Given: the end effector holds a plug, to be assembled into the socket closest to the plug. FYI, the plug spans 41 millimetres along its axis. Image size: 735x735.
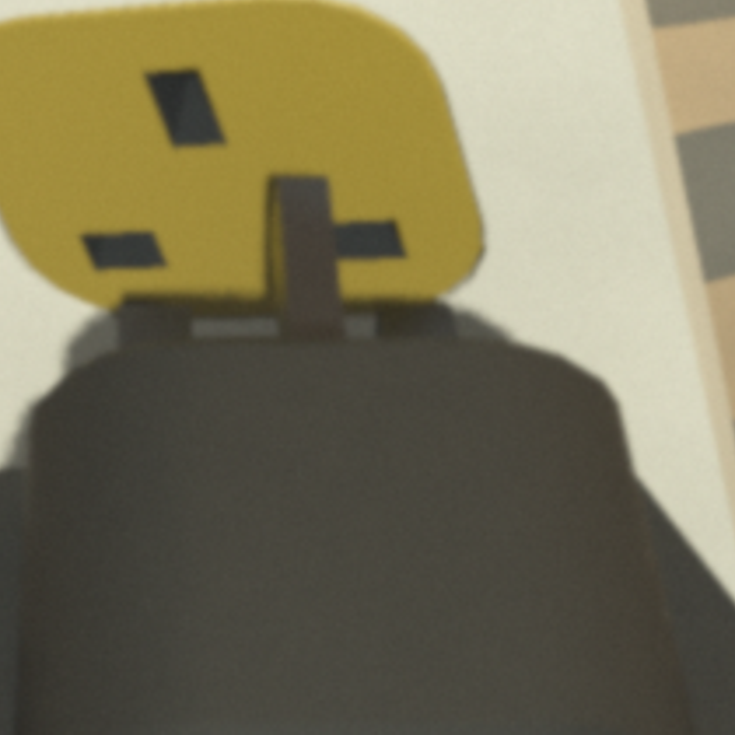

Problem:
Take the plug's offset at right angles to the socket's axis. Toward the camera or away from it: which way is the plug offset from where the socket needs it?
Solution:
Toward
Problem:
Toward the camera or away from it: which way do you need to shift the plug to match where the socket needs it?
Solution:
Away
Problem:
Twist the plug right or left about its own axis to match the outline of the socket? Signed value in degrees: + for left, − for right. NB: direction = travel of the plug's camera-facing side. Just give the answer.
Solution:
19
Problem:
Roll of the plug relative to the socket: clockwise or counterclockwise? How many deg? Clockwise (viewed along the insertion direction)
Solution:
clockwise, 19°
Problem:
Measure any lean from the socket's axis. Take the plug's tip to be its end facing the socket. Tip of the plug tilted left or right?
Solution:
Left
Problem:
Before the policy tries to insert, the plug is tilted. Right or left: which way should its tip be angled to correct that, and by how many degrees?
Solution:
Right, 12 degrees
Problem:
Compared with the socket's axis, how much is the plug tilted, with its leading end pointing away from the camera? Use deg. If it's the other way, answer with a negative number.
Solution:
-7
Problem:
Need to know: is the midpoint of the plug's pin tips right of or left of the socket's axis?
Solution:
right
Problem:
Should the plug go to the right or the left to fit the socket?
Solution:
It should go to the left.
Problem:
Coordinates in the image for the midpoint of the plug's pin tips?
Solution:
(291, 251)
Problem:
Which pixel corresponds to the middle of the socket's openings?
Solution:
(209, 171)
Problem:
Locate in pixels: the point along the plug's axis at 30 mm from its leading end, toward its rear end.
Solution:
(326, 659)
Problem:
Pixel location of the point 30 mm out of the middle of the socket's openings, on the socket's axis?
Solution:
(142, 501)
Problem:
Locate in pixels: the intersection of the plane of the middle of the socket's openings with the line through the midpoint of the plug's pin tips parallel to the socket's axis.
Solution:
(301, 183)
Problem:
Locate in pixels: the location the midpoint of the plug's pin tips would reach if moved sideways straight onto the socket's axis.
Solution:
(196, 237)
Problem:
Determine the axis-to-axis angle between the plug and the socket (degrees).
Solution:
14°
